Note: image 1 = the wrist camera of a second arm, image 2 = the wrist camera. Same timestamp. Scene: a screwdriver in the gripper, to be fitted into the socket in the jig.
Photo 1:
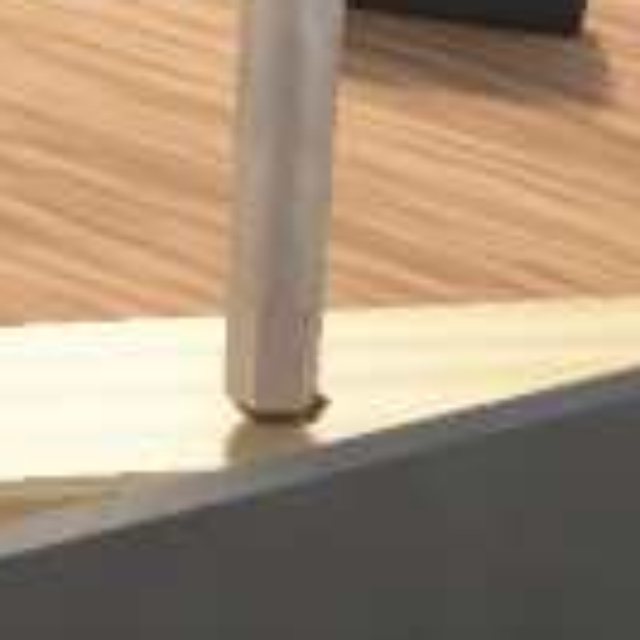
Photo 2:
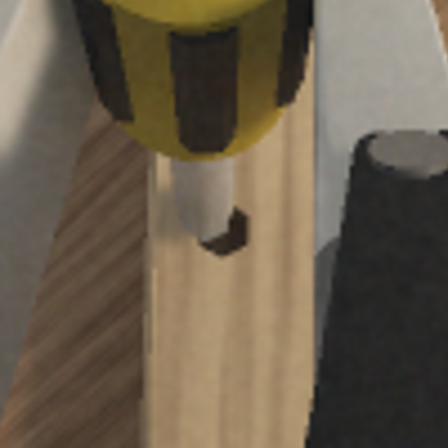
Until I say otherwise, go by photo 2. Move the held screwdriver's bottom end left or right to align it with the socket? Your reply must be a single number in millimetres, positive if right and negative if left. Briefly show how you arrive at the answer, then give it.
Leading end at [205, 216], socket at [222, 229]
Gap along the axis ≈ 2.1 mm
Pushed straight in, it lands at [206, 219]
Its miss has a component of 16.3 px left
Scale that way ≈ 6.91 px/mm
Offset = 16.3 / 6.91 = 2.4 mm
So: 2.4

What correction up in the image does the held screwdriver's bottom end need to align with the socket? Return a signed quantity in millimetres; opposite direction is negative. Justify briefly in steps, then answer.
Leading end at [205, 216], socket at [222, 229]
Gap along the axis ≈ 2.1 mm
Pushed straight in, it lands at [206, 219]
Its miss has a component of 9.8 px up in the image
Scale that way ≈ 6.68 px/mm
Offset = 9.8 / 6.68 = 1.5 mm
So: -1.5

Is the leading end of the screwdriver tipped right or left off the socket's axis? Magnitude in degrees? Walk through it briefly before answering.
Leading end at [205, 216]
50 mm back along its center line: [200, 129]
If it were straight, that would be at [178, 128]
The difference has a component of 22.5 px right
At about 8.75 px/mm, that's 22.5 / 8.75 = 2.6 mm
Its rear end leans asin(2.6 / 50) = 3° that way, so its leading end points left
So: 3° left
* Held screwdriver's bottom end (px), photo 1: [270, 396]
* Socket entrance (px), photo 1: [281, 402]
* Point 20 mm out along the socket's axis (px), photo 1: [295, 188]
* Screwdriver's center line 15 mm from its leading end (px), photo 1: [279, 231]
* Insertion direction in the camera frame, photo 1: [0.03, 0.83, 0.56]
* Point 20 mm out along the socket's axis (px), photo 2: [214, 200]
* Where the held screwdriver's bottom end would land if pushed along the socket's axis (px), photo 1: [268, 417]

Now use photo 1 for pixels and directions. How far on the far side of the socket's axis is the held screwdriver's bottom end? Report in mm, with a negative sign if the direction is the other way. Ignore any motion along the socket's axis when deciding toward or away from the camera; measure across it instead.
-2.6

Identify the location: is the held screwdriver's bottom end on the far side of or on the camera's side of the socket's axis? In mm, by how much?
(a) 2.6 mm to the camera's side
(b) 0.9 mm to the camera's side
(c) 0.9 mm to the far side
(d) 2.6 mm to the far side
a
